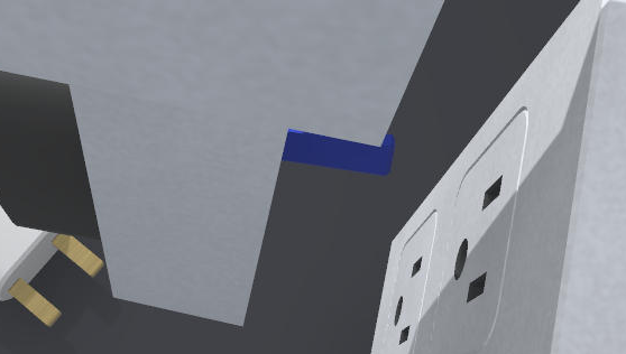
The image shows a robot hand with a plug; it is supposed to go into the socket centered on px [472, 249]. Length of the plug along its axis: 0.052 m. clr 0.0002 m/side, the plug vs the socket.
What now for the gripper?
Tilt the plug's rear end 3 deg toward the top of the picture and 7 deg to the near side, pivoting on its leading end. Twist it 10 deg clockwise, as seen from its rear end. Shift the plug 1.25 cm toward the bottom of the picture and 0.98 cm to the far side. Then guide it straight in.
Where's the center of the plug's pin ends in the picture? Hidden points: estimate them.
(397, 133)
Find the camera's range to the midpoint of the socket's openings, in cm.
11.9 cm
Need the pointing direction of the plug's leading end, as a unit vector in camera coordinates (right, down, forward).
[0.96, 0.18, -0.23]
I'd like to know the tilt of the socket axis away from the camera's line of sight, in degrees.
77
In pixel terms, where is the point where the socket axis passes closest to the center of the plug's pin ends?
(366, 227)
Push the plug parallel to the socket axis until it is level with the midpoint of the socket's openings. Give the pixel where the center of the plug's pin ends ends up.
(515, 156)
